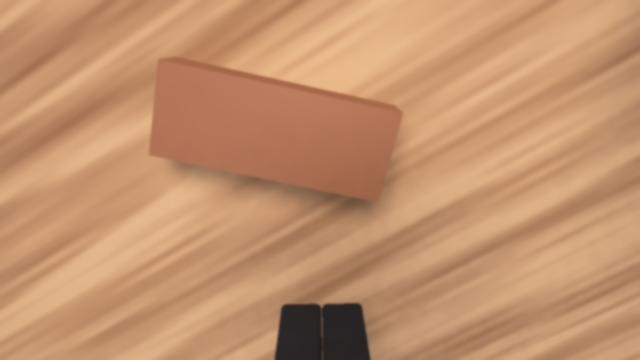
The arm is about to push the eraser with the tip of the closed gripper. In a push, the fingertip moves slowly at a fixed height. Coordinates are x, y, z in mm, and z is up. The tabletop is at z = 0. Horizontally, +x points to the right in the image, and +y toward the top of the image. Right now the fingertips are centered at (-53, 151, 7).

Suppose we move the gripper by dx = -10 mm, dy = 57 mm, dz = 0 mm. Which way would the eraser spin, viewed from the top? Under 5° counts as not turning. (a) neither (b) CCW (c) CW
b
